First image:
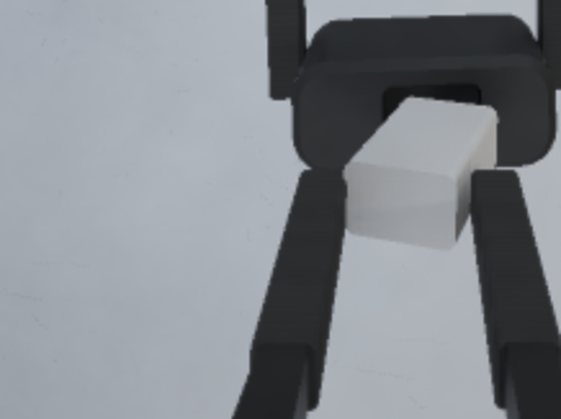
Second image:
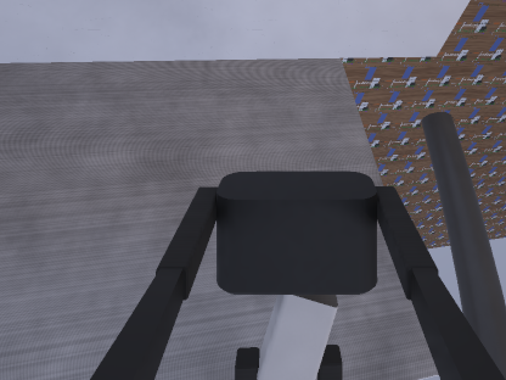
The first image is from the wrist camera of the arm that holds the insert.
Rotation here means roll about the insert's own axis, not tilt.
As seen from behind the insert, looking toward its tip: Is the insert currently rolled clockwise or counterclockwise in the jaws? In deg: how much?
0°

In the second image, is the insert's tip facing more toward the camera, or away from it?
toward
